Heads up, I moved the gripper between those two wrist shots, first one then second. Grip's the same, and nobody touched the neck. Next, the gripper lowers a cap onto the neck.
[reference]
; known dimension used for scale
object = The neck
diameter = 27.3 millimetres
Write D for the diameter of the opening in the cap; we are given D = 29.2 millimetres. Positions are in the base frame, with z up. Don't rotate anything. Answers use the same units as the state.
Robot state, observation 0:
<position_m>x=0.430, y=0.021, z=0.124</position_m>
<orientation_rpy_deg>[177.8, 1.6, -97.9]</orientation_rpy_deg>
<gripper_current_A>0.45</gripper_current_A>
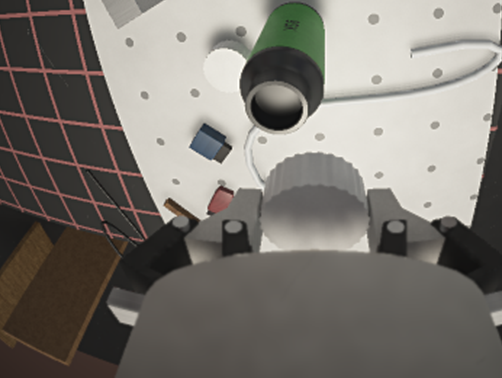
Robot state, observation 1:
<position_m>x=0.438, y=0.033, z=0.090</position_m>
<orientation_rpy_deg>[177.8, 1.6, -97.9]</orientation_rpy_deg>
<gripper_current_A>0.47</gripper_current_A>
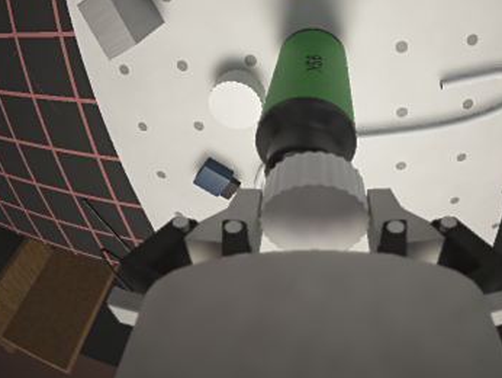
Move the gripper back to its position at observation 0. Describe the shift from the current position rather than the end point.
x=-0.008, y=-0.012, z=0.034
